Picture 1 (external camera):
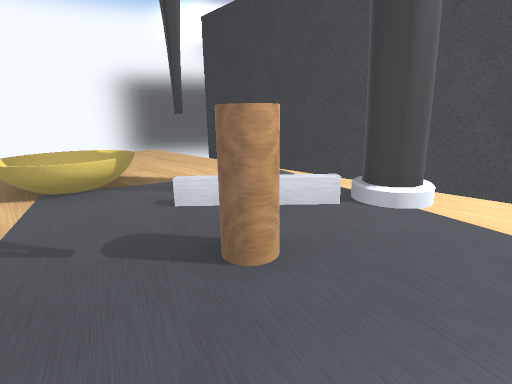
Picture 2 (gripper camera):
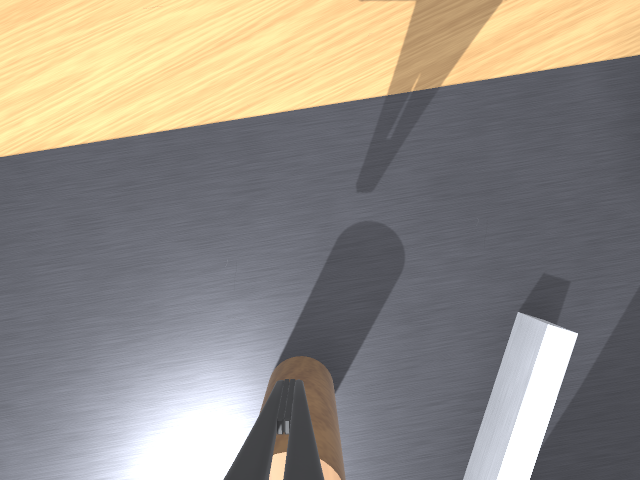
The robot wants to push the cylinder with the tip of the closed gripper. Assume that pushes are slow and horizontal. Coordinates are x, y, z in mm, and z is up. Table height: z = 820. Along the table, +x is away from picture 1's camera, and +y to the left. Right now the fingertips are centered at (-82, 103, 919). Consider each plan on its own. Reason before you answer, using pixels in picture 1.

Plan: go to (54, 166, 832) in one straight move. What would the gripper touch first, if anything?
Path of the gripper's tip: (178, 113) to (160, 195)
Height above the table: 99 mm to 12 mm
Nothing is in the way.
Answer: Nothing

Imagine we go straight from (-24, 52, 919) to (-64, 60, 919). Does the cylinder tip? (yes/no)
Center of mass: (248, 182)
Path: (260, 112) to (248, 111)
The push is 99 mm up, and the edge of the base is 21 mm past the center of mass.
Tipping takes table friction over about 0.2, and most tables have more.
Answer: yes

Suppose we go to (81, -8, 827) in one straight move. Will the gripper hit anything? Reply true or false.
Path of the gripper's tip: (178, 113) to (309, 191)
Height above the table: 99 mm to 7 mm
After 34 mm, a finger hits the cylinder at (218, 112).
Answer: true
